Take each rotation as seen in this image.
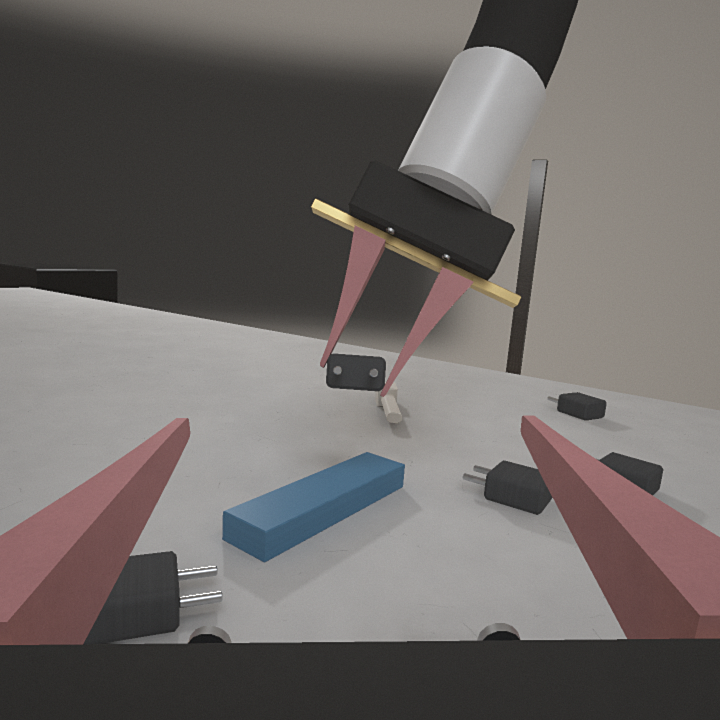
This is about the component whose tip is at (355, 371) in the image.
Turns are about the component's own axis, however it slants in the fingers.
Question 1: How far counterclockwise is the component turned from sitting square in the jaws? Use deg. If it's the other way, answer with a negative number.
22
